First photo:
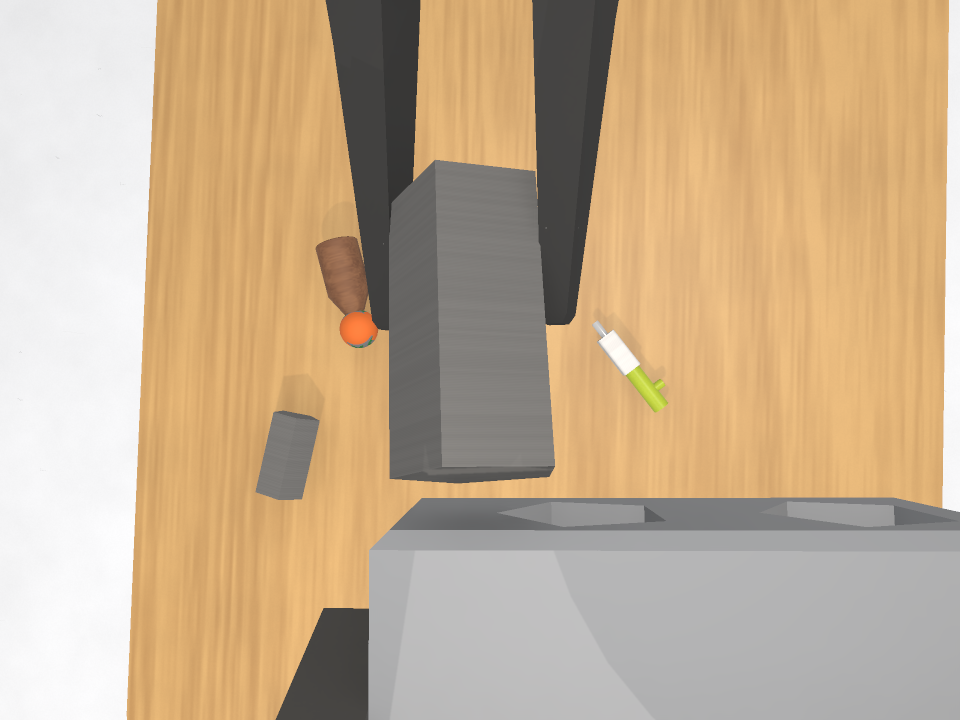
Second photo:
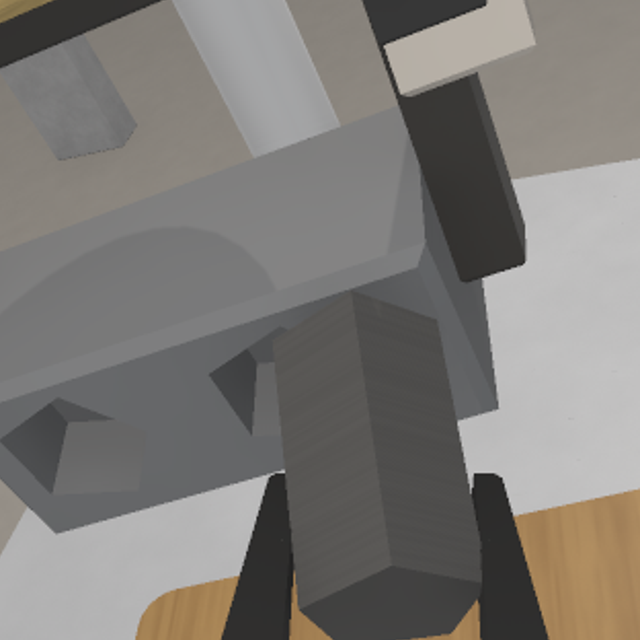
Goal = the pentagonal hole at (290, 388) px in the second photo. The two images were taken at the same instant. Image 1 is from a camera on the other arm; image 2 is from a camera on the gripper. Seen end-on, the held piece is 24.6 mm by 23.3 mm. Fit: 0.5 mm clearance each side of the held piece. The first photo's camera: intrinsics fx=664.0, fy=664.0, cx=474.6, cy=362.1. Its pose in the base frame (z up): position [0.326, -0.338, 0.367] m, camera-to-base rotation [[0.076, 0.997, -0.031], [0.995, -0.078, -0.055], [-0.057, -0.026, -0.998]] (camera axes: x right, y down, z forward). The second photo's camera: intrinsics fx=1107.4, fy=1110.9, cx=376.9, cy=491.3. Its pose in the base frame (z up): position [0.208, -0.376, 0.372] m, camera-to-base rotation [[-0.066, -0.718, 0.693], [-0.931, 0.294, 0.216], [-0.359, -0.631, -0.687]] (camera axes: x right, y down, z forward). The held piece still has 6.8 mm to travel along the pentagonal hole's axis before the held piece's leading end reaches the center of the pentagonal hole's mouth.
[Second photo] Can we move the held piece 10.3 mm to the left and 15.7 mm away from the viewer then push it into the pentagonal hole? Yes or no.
No. Tilt the held piece's back end 6° to the left and 9° toward the viewer, pivoting on its tip. Then make that move, and guide it straight in.
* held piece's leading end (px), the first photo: x=478, y=475
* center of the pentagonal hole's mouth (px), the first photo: x=583, y=512
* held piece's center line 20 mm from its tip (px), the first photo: x=473, y=341
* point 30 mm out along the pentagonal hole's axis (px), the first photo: x=579, y=322
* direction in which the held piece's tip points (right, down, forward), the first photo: [0.04, 0.96, -0.26]
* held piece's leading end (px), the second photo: x=356, y=346
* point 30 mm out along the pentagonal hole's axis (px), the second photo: x=284, y=532
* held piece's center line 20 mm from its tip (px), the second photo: x=372, y=458
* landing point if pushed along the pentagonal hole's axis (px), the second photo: x=356, y=316
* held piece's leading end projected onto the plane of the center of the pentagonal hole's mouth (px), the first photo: x=479, y=523
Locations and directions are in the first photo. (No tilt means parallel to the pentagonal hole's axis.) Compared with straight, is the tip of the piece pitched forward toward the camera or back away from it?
The tip is pitched forward toward the camera.
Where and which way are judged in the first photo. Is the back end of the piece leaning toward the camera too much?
No
